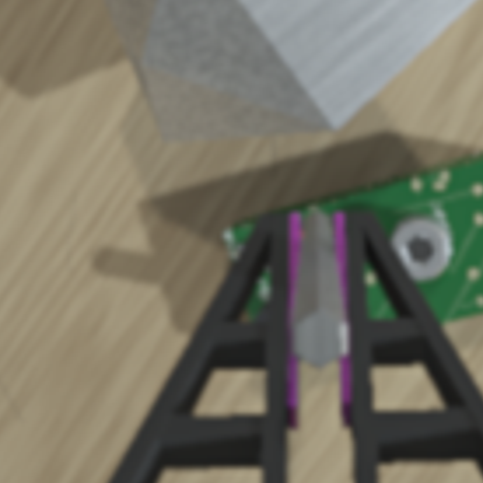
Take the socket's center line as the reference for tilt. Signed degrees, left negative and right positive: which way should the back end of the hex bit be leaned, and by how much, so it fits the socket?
-9°
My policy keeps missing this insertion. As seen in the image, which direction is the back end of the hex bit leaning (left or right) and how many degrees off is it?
Right, 9 degrees
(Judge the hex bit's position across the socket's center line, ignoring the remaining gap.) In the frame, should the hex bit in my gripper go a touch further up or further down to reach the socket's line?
down
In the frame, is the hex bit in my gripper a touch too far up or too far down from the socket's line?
up
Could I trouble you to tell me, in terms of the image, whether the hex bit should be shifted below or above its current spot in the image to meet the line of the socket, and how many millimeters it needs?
Below, 9.1 mm
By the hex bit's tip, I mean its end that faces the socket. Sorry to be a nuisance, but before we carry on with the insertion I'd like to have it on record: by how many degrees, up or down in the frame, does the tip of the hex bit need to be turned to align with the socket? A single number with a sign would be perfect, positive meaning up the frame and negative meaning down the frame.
+7°
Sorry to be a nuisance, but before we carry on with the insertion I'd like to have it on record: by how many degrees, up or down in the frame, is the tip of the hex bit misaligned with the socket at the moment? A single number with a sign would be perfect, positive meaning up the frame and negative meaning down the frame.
-7°
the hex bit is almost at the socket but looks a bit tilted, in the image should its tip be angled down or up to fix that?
its tip should be angled up.
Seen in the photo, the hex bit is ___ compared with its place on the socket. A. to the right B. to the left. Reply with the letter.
B
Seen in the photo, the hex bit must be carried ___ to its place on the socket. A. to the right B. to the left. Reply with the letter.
A
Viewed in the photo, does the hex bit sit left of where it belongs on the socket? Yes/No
Yes
